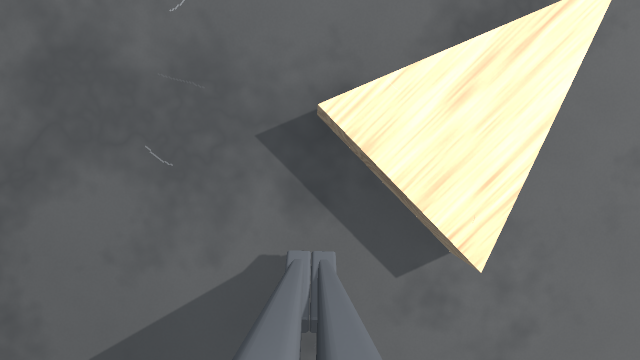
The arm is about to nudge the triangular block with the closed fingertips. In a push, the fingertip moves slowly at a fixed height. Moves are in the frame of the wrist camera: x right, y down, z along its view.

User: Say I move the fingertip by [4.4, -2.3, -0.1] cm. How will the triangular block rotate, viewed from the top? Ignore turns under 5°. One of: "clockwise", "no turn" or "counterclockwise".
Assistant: counterclockwise
